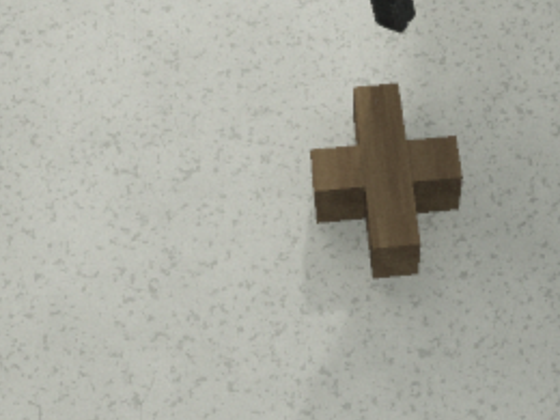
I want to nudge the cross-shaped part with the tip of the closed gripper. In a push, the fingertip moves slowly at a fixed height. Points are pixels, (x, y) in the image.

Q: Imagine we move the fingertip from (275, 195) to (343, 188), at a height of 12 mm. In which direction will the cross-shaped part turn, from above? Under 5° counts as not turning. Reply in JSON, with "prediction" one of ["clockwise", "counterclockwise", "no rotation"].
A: {"prediction": "no rotation"}
